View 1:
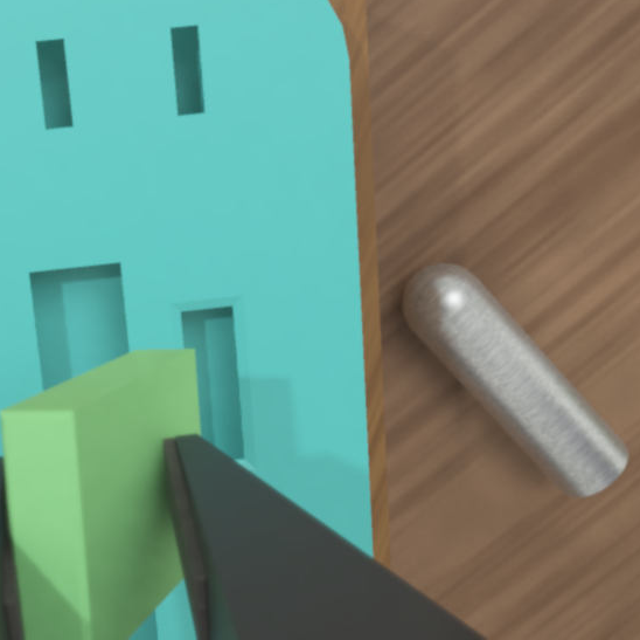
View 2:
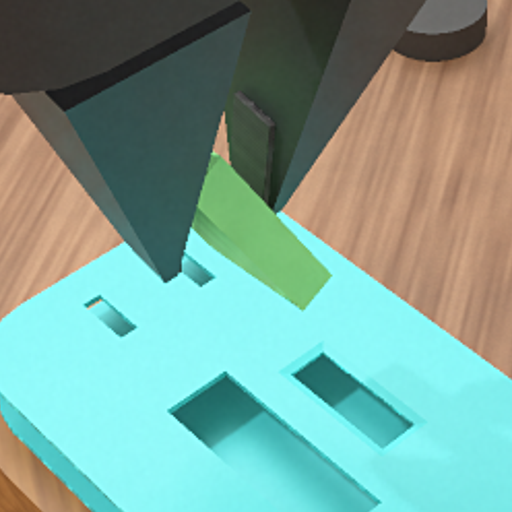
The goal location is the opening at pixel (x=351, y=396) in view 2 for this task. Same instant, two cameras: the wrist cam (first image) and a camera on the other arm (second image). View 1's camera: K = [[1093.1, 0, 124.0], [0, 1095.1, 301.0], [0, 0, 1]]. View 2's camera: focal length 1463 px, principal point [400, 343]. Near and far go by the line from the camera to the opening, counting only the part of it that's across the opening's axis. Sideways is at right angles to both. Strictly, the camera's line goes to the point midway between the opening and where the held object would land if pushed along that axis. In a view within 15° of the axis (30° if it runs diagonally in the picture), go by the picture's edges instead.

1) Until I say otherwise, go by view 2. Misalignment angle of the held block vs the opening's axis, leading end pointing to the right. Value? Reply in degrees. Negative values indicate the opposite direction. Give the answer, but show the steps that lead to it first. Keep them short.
Leading end at [273, 263]
20 mm back along its center line: [221, 211]
If it were straight, that would be at [263, 188]
The difference has a component of 44.1 px to the left
At about 5.25 px/mm, that's 44.1 / 5.25 = 8.4 mm
Its tail end leans asin(8.4 / 20) = 25° that way, so its leading end points to the right
=> 25
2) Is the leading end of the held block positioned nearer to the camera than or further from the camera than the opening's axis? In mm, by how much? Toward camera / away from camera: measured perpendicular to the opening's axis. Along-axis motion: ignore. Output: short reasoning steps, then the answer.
View 2: leading end at [273, 263], opening at [351, 396]
View 1: leading end at [174, 448], opening at [213, 388]
Let g be the gap along the axis, d the offset away from view 2's camera, and s the offset to the right in view 2
s ≈ -13.9 mm
In view 2 it looks 27.9 mm out along the axis: 0.65 g + 0.76 d + 0.02 s = 27.9
In view 1 it looks 5.4 mm out along the axis: 0.34 g - 0.5 d + 0.8 s = 5.4
Solving: g = 45.7 mm, d = -2.0 mm
=> 2.0 mm nearer
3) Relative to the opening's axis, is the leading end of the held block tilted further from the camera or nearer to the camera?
Further
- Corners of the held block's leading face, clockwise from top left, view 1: [143, 353], [191, 353], [205, 543], [157, 541]
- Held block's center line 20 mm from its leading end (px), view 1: [123, 486]
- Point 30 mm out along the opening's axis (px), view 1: [241, 443]
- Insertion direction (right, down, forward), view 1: [-0.07, -0.23, 0.97]
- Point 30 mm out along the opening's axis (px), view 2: [344, 304]
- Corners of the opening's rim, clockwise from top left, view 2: [290, 371], [322, 349], [415, 422], [382, 446]
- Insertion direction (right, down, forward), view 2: [0.02, 0.68, 0.73]
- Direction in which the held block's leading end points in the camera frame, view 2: [0.42, 0.45, 0.79]
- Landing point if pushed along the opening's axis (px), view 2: [290, 410]
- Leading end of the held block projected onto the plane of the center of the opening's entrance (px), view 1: [146, 362]
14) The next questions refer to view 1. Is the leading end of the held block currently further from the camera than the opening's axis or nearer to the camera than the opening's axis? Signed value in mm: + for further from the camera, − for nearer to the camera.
-9.9
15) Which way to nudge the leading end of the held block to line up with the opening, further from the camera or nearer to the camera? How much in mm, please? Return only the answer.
9.9 mm further
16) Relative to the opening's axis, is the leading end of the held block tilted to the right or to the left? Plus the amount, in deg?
22° right
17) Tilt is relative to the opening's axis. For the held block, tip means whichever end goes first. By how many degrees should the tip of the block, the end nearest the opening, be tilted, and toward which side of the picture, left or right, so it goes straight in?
22° to the left
